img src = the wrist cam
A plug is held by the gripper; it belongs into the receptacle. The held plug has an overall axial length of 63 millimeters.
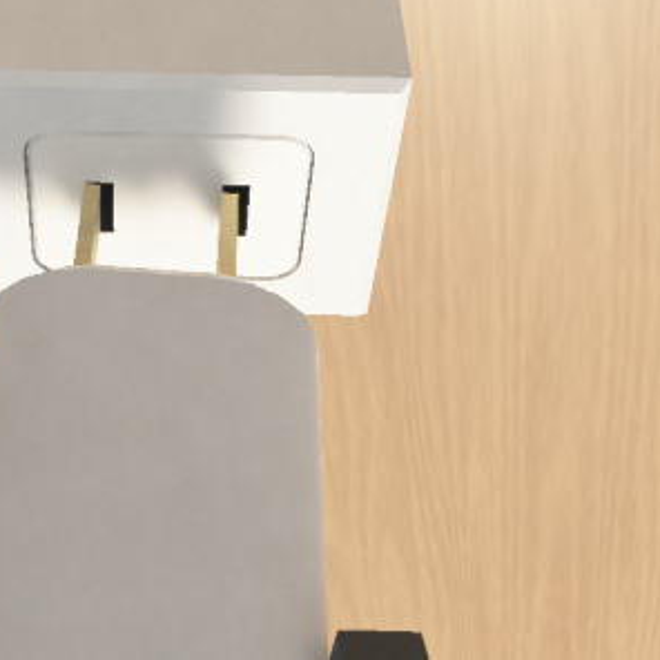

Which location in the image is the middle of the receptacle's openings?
(167, 209)

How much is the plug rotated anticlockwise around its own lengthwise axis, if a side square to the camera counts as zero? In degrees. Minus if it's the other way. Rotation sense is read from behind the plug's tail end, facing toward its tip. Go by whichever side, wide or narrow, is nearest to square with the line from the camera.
1

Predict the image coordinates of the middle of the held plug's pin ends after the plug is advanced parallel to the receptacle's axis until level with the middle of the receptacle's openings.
(160, 204)

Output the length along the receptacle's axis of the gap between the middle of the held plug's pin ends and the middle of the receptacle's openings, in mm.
0.5 mm

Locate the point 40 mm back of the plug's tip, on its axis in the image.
(128, 621)

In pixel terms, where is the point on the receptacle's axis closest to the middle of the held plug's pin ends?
(167, 214)

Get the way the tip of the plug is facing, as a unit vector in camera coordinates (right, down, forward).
[0.08, -0.66, 0.74]

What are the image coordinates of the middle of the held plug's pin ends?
(159, 209)

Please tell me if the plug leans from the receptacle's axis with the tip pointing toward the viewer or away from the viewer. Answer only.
away

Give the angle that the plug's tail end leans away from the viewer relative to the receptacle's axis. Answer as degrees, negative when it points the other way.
-2

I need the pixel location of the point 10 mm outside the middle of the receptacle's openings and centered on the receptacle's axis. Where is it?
(165, 296)

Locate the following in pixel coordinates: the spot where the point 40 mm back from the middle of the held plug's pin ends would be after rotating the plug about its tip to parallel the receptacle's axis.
(151, 631)

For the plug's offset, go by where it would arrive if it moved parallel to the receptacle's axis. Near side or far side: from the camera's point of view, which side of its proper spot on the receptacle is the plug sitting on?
Near side
